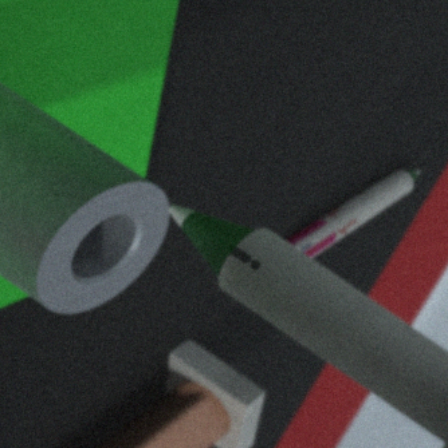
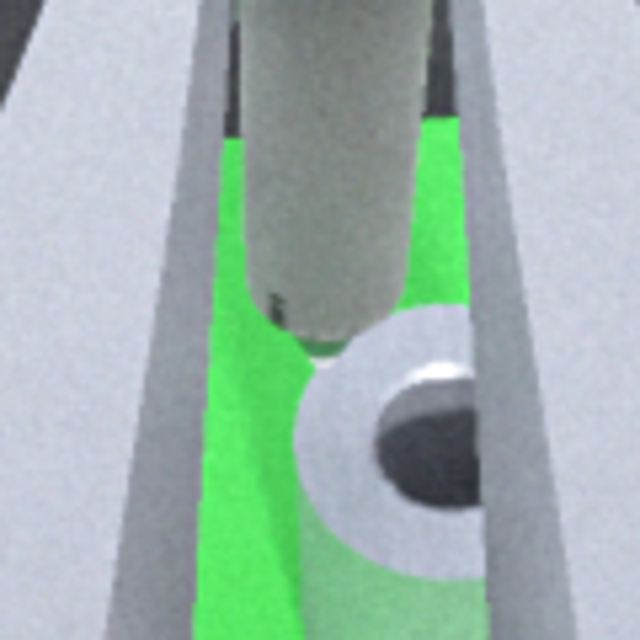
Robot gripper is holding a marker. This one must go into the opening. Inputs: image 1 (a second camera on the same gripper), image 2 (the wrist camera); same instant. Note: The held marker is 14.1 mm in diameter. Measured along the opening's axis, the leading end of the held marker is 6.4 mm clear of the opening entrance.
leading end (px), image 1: (171, 208)
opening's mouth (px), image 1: (108, 248)
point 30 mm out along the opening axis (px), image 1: (234, 333)
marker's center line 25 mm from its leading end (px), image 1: (277, 280)
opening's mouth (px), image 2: (450, 437)
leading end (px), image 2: (322, 362)
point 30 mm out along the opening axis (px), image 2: (466, 291)
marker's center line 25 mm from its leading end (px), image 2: (327, 228)
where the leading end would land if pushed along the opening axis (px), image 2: (322, 391)
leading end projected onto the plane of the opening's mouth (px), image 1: (144, 190)

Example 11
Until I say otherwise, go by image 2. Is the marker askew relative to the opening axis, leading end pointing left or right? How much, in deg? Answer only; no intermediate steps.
1 deg left

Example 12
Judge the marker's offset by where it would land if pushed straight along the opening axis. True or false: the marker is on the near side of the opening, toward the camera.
False

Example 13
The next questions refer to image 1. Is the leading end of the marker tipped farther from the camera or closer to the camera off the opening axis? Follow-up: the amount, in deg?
1 deg closer

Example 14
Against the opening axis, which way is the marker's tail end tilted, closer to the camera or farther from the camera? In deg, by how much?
1 deg farther

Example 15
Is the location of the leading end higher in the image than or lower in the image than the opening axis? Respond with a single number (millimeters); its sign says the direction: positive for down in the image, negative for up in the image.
-13

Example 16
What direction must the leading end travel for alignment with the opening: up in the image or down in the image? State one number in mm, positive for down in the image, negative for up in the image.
13
